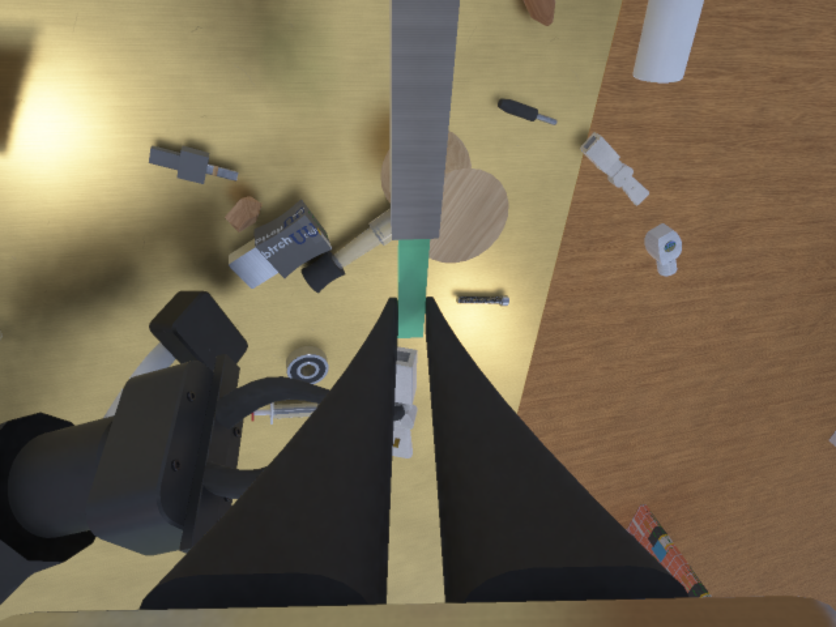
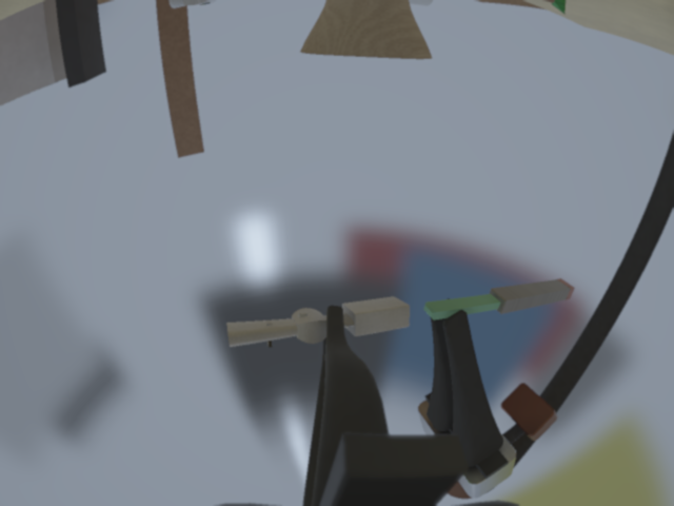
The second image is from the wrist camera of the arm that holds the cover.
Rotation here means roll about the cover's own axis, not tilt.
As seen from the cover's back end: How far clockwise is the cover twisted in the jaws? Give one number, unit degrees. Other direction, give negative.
-17

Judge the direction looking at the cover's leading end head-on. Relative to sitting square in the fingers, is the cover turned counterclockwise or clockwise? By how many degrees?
17° clockwise

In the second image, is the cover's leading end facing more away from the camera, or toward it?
away
